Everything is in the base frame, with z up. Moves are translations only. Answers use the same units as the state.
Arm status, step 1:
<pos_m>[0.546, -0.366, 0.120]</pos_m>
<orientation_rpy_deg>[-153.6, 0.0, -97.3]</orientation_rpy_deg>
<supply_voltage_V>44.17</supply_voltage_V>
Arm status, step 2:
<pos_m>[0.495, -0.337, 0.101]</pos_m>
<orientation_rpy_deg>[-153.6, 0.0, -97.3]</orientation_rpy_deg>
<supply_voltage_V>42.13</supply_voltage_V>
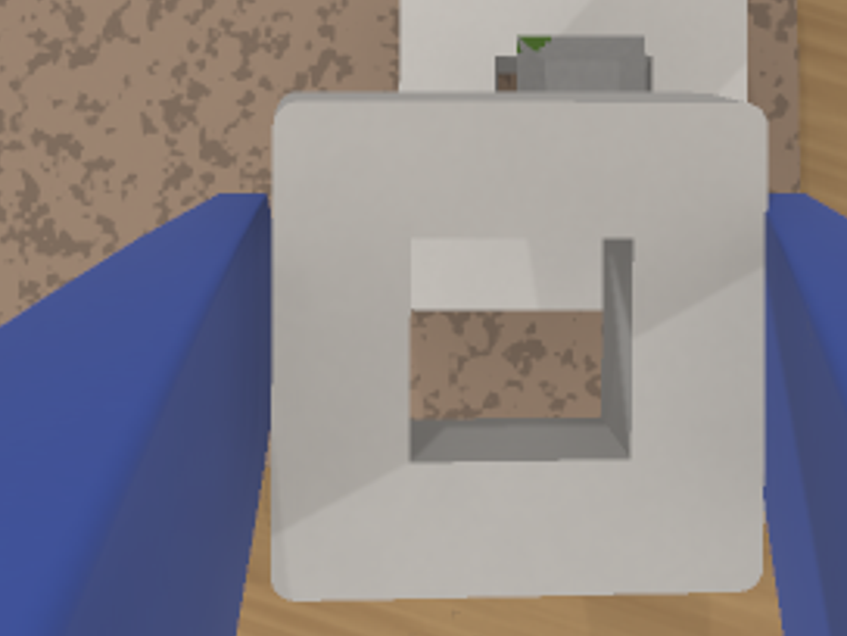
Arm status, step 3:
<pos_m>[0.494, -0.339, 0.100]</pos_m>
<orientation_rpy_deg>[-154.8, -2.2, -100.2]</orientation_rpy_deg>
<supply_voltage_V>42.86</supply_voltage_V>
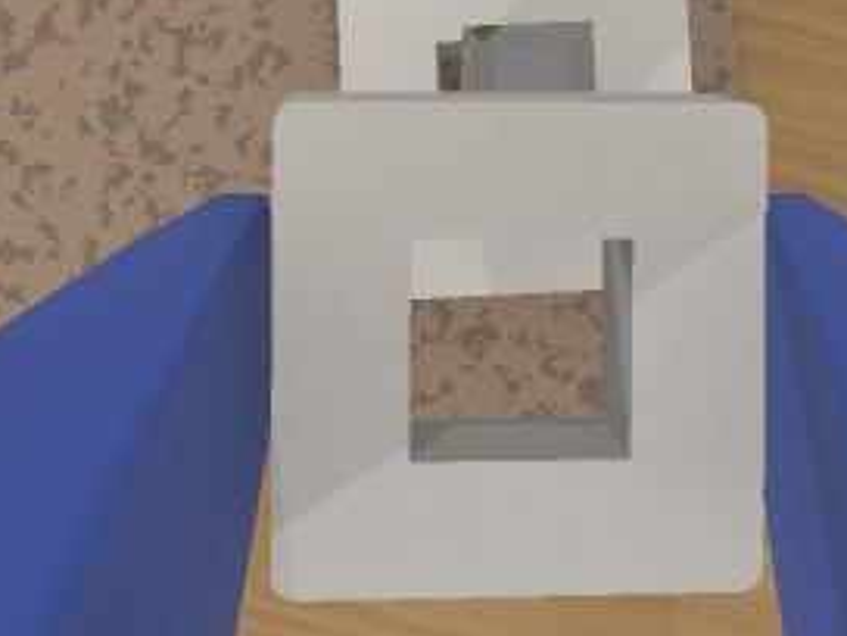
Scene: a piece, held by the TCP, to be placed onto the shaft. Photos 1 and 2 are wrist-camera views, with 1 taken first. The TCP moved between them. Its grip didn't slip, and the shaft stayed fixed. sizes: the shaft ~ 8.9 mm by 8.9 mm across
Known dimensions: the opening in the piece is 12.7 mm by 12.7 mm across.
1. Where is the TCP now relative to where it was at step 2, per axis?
[-0.001, -0.002, -0.001]
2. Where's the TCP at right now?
[0.494, -0.339, 0.100]
